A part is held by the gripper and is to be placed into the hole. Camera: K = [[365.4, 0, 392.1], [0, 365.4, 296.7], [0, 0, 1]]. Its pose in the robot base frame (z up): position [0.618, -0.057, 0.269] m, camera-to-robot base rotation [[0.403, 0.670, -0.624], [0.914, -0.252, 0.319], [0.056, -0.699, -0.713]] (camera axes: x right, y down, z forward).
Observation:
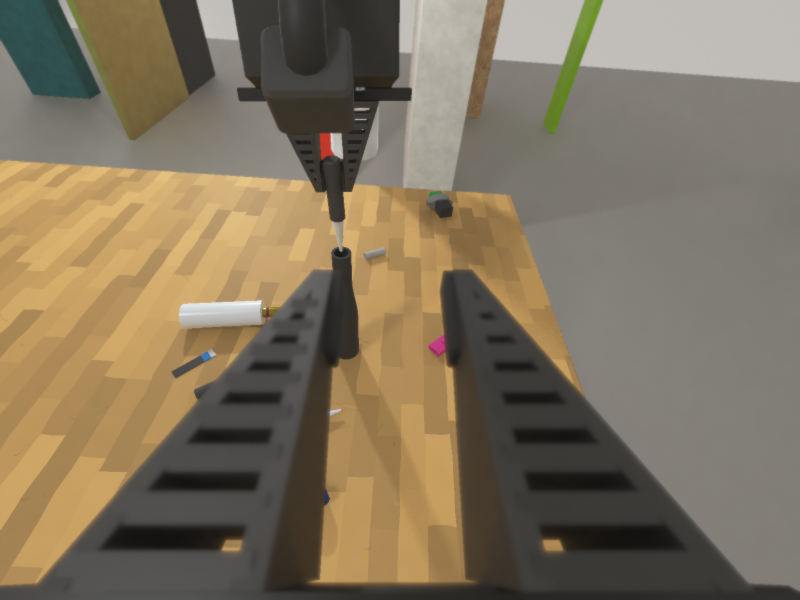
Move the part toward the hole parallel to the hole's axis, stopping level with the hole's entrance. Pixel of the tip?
(341, 254)
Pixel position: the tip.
(341, 250)
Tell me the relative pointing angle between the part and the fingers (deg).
18 deg
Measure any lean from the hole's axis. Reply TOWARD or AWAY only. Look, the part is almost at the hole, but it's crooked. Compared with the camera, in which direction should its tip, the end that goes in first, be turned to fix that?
TOWARD
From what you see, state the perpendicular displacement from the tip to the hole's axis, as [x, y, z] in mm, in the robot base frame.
[-1.5, 0.5, 0.0]
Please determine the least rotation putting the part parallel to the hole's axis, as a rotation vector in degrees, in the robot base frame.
[-3, -1, 0]
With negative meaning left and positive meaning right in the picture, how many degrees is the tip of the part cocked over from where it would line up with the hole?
2°
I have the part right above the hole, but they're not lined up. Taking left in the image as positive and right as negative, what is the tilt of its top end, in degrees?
2°
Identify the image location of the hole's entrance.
(341, 252)
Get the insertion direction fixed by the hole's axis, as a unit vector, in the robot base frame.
[0.00, 0.00, -1.00]
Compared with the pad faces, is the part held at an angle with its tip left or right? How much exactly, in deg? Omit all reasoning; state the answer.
0 deg
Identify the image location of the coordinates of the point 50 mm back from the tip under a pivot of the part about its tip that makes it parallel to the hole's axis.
(337, 182)
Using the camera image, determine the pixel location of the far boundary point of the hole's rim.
(341, 248)
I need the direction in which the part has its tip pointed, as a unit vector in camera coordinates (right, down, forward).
[-0.02, 0.67, 0.74]
